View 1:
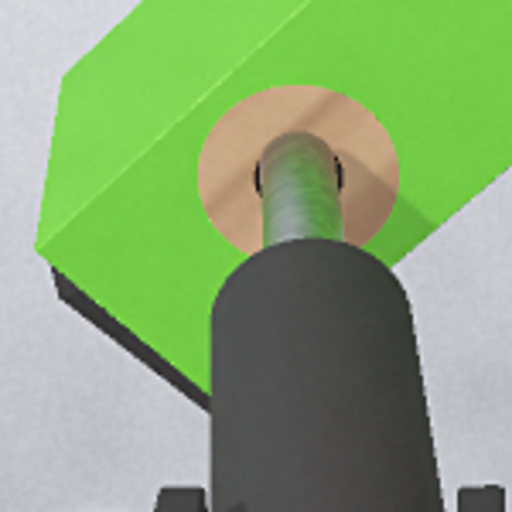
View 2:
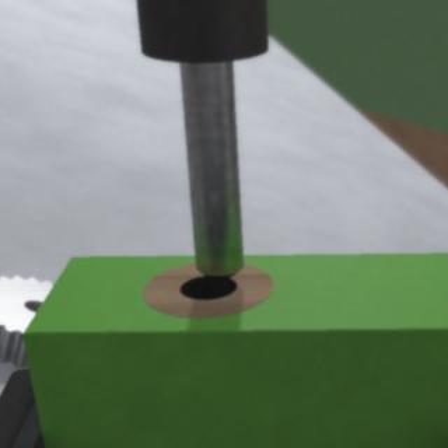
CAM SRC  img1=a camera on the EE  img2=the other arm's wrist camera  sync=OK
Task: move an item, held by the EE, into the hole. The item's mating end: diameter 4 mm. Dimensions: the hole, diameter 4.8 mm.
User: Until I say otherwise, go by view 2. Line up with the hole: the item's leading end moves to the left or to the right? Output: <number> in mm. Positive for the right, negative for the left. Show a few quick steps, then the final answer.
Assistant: Tip at [220, 272], hole at [208, 287]
Gap along the axis ≈ 0.9 mm
Pushed straight in, it lands at [221, 282]
Its miss has a component of 13.1 px to the right
Scale that way ≈ 12.14 px/mm
Offset = 13.1 / 12.14 = 1.1 mm
Final answer: -1.1

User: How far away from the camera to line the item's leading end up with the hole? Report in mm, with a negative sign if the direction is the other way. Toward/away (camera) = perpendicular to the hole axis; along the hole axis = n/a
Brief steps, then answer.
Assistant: View 2: tip at [220, 272], hole at [208, 287]
View 1: tip at [297, 161], hole at [299, 178]
Let g be the gap along the axis, d the offset away from view 2's camera, and s the offset to the right in view 2
s ≈ 1.1 mm
In view 2 it looks 1.2 mm out along the axis: 0.9 g + 0.43 d = 1.2
In view 1 it looks -0.9 mm out along the axis: 0.44 g - 0.57 d - 0.7 s = -0.9
Solving: g = 0.9 mm, d = 0.9 mm
Final answer: -0.9

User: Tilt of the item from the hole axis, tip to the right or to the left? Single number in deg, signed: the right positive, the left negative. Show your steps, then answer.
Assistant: Tip at [220, 272]
20 mm back along its center line: [203, 21]
If it were straight, that would be at [199, 21]
The difference has a component of 4.1 px to the right
At about 13.91 px/mm, that's 4.1 / 13.91 = 0.3 mm
Its back end leans asin(0.3 / 20) = 1° that way, so its tip points to the left
Final answer: -1

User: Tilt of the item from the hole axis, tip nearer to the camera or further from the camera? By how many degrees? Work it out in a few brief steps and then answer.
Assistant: Tip at [220, 272]
20 mm back along its center line: [203, 21]
If it were straight, that would be at [199, 21]
The difference has a component of 0.2 px nearer to the camera
At about 2.4 px/mm, that's 0.2 / 2.4 = 0.1 mm
Its back end leans asin(0.1 / 20) = 0° that way
Final answer: 0°

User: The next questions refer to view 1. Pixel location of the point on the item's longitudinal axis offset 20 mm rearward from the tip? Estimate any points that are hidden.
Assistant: [313, 350]

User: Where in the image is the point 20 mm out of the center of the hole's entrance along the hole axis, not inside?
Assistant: [310, 370]

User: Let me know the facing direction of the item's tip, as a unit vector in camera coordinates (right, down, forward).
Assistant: [-0.12, -0.53, 0.84]

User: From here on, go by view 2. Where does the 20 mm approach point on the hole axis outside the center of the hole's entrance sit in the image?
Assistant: [185, 37]

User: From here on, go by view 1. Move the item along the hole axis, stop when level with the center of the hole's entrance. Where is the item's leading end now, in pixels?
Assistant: [296, 153]
